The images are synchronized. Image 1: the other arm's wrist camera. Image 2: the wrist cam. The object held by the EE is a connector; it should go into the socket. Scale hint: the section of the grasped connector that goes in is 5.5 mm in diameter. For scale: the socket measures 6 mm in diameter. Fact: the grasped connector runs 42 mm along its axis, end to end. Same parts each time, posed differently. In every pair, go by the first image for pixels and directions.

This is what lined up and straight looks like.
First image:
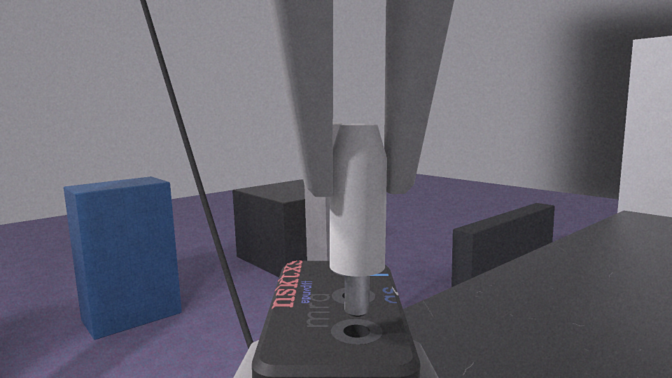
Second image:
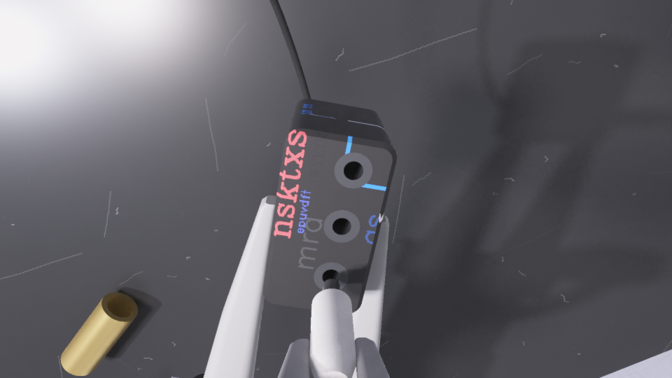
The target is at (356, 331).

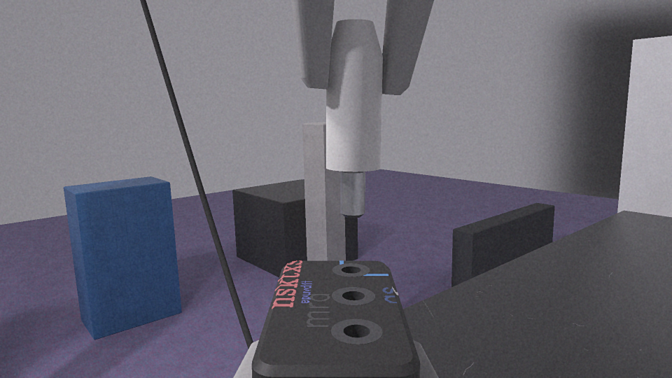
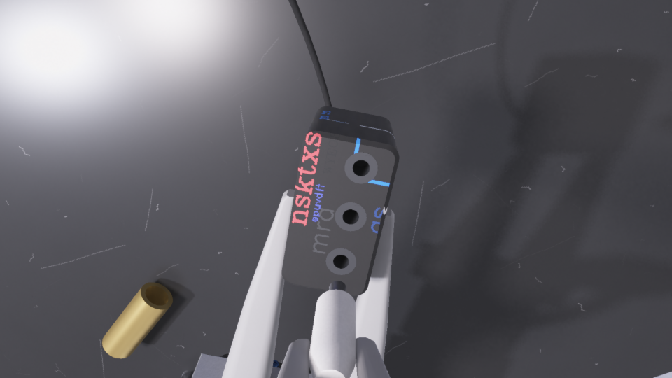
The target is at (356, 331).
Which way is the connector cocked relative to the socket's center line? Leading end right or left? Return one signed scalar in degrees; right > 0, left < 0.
0
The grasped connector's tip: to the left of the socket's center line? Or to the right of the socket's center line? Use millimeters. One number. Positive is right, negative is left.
-1
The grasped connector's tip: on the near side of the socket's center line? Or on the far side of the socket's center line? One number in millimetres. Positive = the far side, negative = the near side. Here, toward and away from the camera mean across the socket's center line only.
5
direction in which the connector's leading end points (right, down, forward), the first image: [0.00, 0.98, 0.18]
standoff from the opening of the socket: 25 mm

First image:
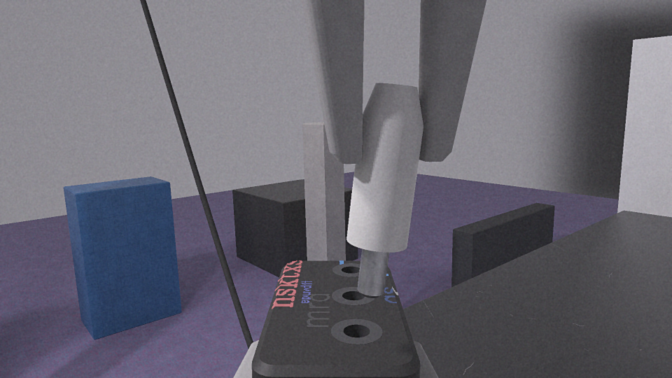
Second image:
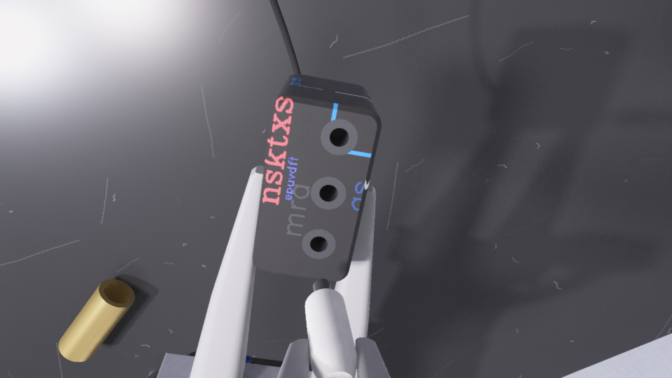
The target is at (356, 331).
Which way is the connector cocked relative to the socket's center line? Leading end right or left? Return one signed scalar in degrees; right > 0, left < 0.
-6
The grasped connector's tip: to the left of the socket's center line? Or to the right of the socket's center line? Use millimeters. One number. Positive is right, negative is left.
3
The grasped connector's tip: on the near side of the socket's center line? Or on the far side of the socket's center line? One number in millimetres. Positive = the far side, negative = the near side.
-8
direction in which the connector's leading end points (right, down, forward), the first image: [-0.10, 0.98, 0.18]
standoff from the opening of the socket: 12 mm

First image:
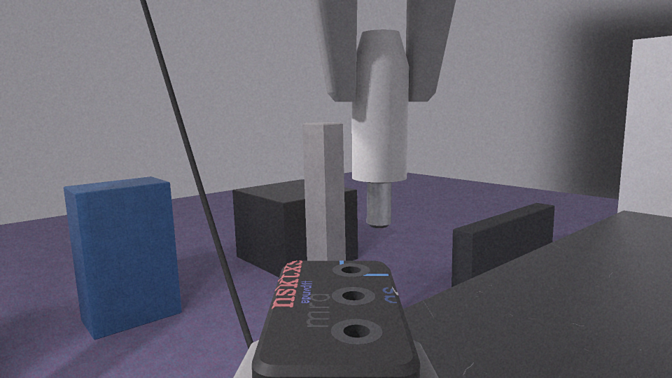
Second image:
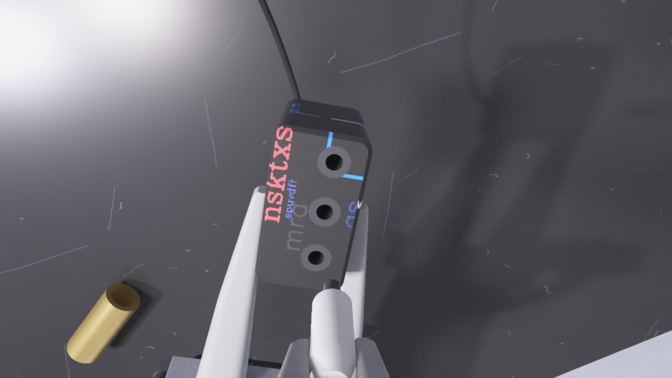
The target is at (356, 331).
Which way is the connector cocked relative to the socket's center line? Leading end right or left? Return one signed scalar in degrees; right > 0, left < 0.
0
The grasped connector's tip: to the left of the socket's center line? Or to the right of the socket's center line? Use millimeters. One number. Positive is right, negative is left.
5
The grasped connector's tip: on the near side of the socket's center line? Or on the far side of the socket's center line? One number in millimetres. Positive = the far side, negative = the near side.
5
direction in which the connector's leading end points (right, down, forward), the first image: [0.01, 0.98, 0.18]
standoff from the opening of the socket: 23 mm

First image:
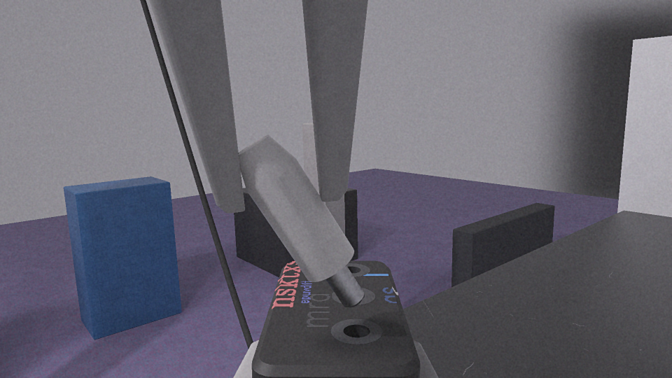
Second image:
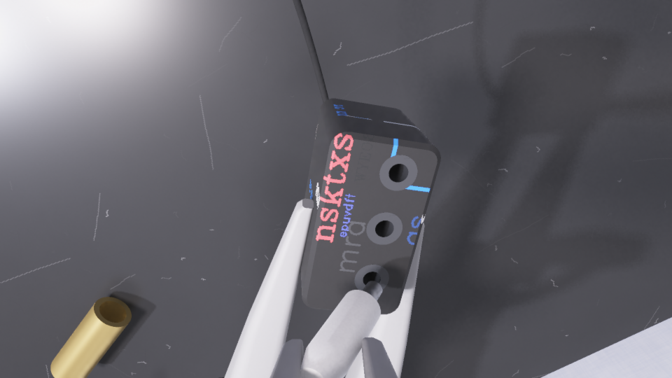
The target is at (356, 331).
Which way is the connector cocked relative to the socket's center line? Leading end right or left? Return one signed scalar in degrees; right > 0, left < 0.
30
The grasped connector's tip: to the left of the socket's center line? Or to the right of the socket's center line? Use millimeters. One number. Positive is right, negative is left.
0
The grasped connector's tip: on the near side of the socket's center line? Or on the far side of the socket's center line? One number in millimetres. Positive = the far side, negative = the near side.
1
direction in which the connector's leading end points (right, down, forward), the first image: [0.51, 0.82, 0.27]
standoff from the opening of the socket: 6 mm

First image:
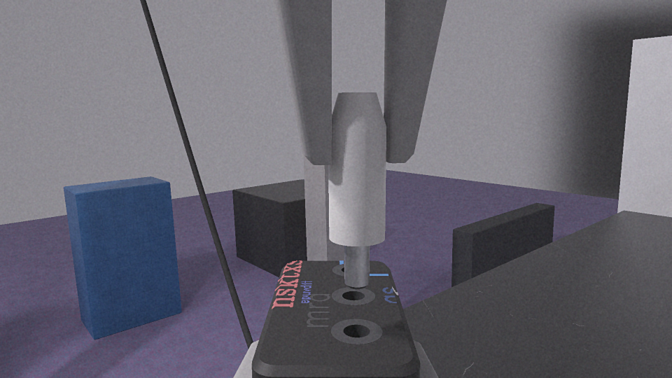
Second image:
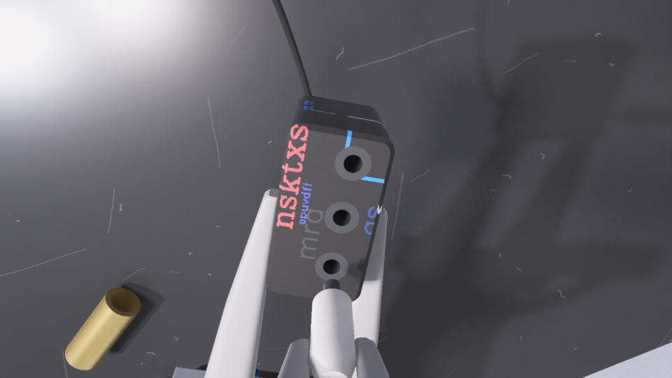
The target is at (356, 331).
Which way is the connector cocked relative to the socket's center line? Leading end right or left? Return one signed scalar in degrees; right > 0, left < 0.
0
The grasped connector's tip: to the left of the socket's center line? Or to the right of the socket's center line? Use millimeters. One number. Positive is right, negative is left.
0
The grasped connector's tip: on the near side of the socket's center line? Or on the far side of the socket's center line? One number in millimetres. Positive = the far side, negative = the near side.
0
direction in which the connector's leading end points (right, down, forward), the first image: [0.01, 0.98, 0.19]
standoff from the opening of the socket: 11 mm
